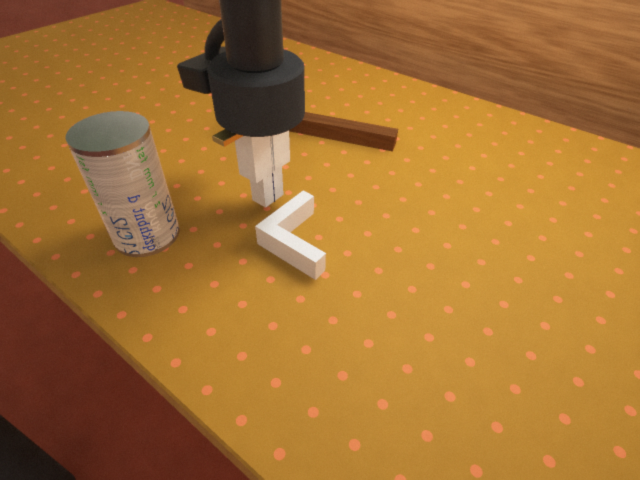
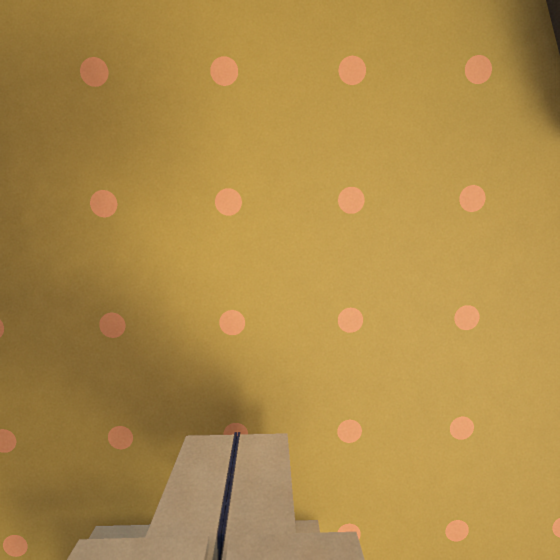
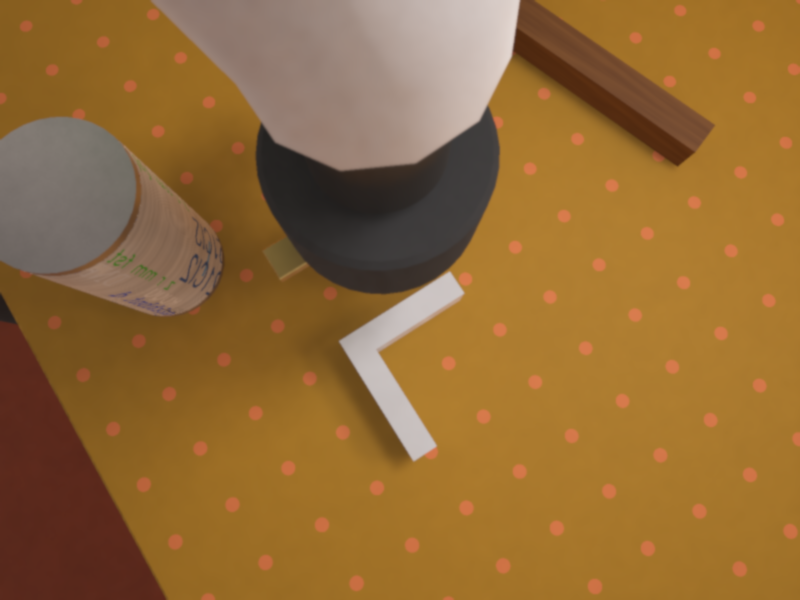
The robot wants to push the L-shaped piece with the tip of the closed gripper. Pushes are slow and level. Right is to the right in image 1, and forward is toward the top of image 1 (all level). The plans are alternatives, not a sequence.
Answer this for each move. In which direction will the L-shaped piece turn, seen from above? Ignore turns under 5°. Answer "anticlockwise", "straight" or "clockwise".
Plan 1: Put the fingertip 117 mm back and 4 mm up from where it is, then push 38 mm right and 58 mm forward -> anticlockwise
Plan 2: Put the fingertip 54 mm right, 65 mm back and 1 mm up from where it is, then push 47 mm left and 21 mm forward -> straight
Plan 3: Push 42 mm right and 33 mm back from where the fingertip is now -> clockwise
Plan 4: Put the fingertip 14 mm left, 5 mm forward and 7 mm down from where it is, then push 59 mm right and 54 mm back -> clockwise
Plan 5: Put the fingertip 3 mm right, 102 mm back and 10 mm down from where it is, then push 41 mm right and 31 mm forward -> anticlockwise
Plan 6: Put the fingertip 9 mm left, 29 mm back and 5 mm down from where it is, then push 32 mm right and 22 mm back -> straight
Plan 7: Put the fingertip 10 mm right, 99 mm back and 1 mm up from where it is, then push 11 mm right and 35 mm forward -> straight
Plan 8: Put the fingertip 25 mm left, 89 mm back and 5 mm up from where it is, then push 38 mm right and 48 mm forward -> clockwise
